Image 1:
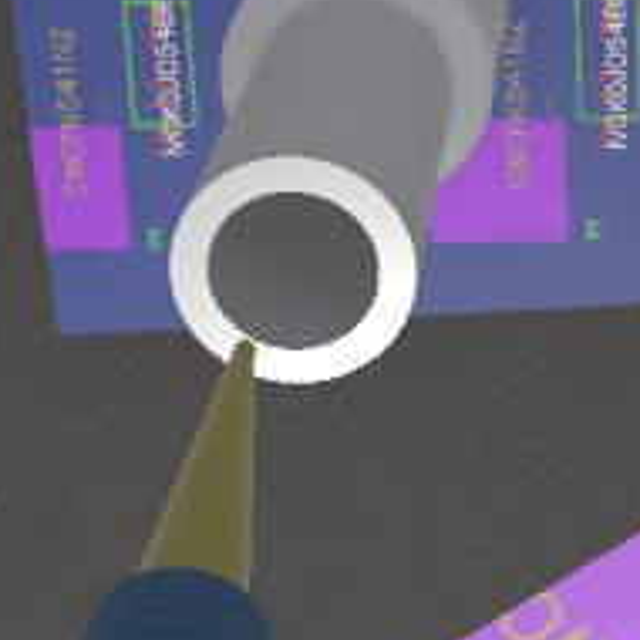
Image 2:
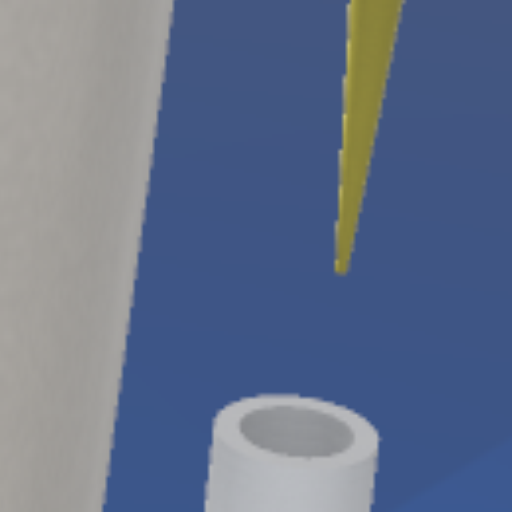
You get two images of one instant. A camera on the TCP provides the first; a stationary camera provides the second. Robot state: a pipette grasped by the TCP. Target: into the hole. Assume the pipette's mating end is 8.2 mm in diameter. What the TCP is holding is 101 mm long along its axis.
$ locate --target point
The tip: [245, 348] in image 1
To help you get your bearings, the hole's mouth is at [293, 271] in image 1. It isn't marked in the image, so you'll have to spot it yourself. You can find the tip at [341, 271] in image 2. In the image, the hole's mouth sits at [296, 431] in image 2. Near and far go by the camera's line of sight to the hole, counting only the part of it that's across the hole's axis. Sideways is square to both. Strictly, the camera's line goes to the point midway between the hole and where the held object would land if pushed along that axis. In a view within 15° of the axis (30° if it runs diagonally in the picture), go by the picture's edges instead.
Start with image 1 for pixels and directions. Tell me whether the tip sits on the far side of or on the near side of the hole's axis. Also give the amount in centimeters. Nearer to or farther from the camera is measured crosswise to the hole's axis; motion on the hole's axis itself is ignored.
Near side, 0.38 cm
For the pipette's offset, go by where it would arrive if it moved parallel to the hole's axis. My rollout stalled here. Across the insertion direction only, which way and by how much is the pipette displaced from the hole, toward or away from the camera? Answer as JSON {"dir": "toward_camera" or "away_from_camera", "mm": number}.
{"dir": "toward_camera", "mm": 3.8}
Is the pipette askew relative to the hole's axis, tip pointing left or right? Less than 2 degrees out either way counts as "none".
Left
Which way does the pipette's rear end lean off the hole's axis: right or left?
Right
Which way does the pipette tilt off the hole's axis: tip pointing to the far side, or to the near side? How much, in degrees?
Far side, 6 degrees
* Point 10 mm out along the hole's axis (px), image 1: [278, 316]
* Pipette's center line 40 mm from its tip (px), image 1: [196, 570]
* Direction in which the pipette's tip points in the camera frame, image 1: [-0.12, -0.24, 0.96]
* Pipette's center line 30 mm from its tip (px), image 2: [367, 70]
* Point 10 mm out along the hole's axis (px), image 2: [304, 364]
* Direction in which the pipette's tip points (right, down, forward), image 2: [-0.10, 0.91, 0.41]
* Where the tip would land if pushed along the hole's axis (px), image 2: [320, 442]
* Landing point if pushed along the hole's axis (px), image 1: [287, 229]
